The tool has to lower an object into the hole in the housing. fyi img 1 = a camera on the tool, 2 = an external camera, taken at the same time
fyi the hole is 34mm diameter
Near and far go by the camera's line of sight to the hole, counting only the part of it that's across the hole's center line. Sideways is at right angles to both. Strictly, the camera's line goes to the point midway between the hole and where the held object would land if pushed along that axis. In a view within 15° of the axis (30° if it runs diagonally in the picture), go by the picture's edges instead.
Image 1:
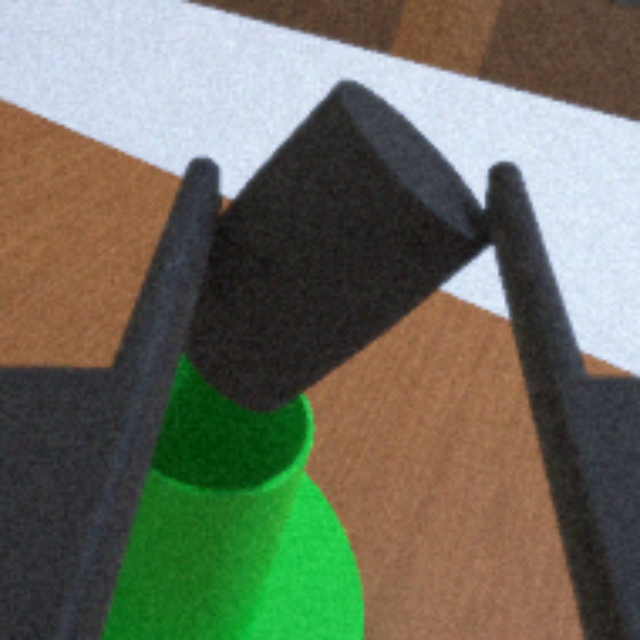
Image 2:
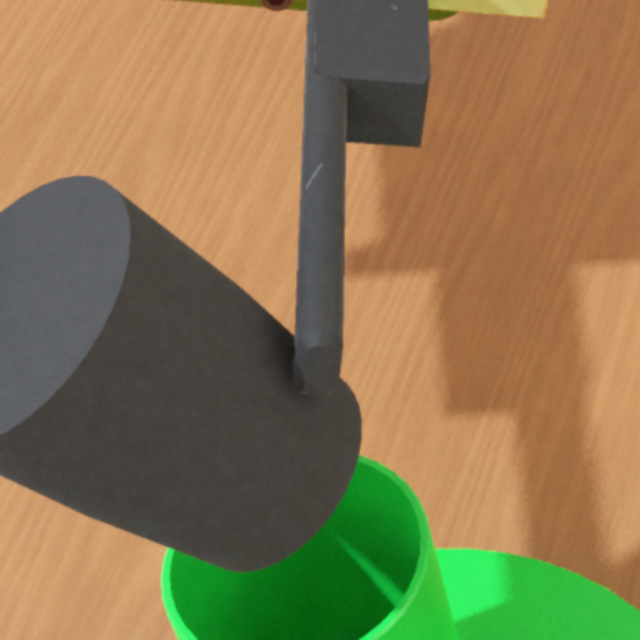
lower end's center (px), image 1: x=229, y=337
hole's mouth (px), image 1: x=214, y=408
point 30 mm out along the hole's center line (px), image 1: x=252, y=267
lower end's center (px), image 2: x=275, y=468
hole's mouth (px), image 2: x=295, y=555
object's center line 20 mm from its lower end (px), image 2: x=167, y=401
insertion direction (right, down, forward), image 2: [0.07, 0.69, 0.72]
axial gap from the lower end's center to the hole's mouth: 16.8 mm
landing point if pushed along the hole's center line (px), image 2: x=301, y=543
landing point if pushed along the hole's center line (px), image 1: x=208, y=415

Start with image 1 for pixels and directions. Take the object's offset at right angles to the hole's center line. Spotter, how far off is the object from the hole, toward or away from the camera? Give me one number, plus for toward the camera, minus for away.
+1.8 mm

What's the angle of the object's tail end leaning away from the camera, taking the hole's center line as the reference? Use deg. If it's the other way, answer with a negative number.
+6

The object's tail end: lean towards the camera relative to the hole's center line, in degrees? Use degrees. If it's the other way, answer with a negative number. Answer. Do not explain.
-6

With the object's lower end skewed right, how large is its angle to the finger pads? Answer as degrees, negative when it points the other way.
-43

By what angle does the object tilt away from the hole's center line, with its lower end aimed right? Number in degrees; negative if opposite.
-29

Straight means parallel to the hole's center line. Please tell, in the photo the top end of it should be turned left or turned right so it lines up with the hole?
left
